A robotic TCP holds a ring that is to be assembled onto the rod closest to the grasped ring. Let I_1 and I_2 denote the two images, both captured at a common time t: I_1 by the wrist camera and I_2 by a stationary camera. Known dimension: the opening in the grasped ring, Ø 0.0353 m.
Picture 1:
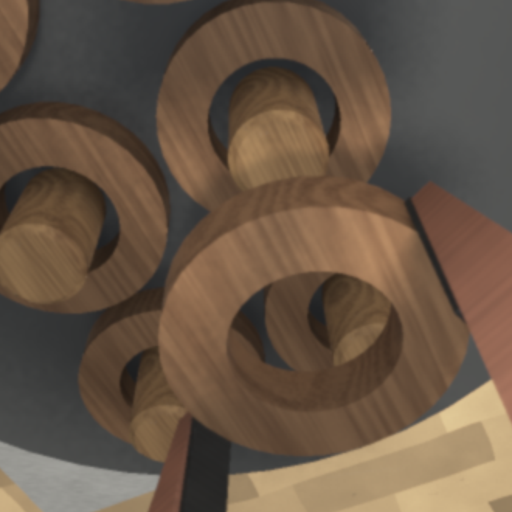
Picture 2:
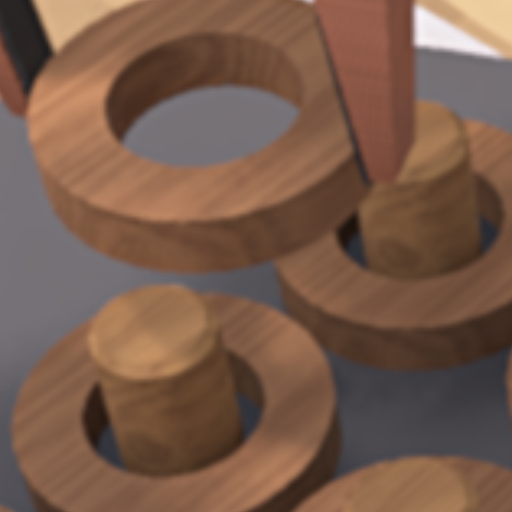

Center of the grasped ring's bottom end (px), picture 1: (309, 308)
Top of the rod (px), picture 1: (279, 162)
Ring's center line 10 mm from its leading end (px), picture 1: (313, 336)
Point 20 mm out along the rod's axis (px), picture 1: (284, 200)
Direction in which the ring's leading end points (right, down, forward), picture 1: [-0.05, -0.56, 0.83]
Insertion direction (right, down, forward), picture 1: [-0.05, -0.56, 0.83]
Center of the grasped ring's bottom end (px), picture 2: (216, 152)
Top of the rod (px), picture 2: (151, 323)
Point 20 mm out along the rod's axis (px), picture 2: (132, 250)
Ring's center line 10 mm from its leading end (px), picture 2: (207, 111)
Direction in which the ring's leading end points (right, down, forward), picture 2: [-0.01, 0.65, 0.76]
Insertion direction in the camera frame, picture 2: [-0.01, 0.65, 0.76]
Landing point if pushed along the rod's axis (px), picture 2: (243, 274)
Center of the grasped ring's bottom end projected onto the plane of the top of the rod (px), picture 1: (298, 234)
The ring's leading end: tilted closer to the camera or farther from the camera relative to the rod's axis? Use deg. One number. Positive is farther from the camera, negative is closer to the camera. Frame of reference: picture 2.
0
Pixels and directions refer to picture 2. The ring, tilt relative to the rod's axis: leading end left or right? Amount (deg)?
0°
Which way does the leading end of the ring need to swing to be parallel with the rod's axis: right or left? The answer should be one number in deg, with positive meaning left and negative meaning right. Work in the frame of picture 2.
0
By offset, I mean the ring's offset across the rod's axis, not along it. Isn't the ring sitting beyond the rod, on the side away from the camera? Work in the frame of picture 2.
Yes
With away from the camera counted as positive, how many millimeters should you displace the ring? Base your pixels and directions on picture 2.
-7.6 mm
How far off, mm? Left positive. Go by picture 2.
-18.6 mm
